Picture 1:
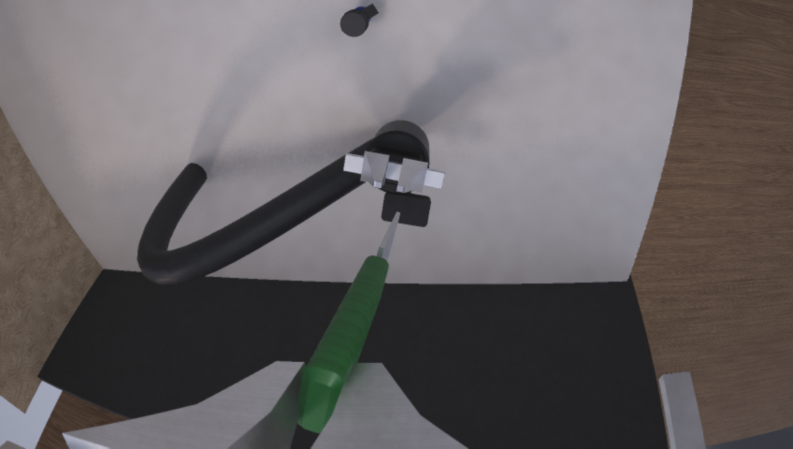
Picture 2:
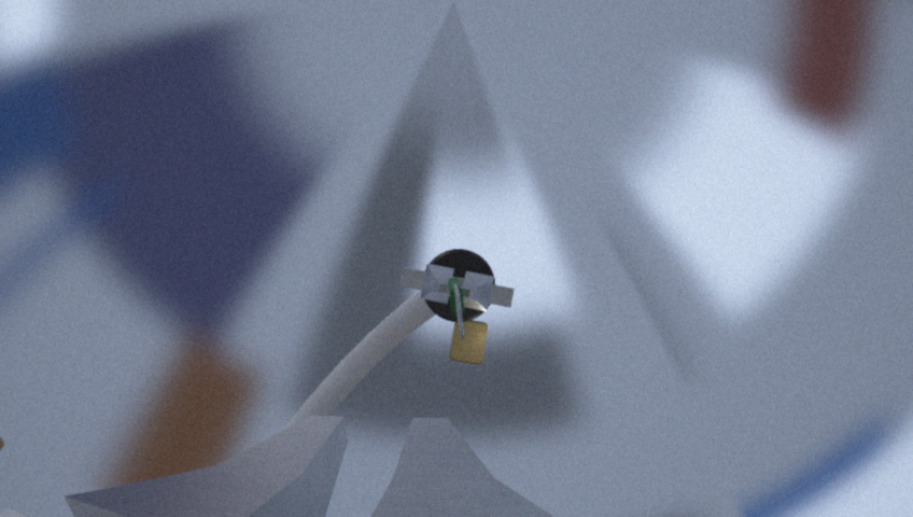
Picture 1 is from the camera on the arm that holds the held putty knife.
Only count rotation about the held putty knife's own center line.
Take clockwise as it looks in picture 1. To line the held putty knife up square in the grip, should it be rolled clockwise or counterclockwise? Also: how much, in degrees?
17 degrees counterclockwise
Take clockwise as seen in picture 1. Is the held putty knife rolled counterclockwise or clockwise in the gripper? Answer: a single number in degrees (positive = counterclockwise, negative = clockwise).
-17
